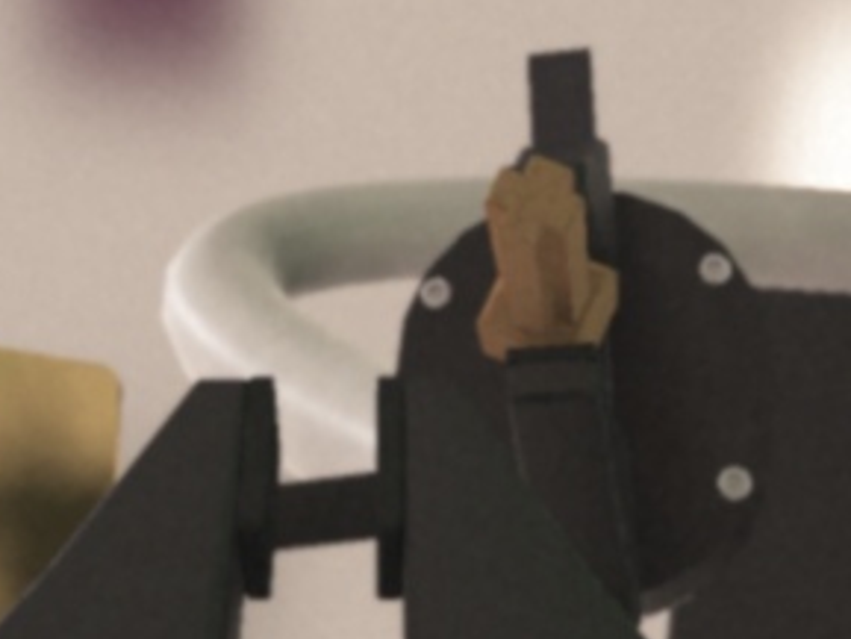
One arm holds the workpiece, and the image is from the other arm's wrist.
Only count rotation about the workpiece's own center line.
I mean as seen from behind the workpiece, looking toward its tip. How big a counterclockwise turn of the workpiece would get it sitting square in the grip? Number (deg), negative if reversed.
-27

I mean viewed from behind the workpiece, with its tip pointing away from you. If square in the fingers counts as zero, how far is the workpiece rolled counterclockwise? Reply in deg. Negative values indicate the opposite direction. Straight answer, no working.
27
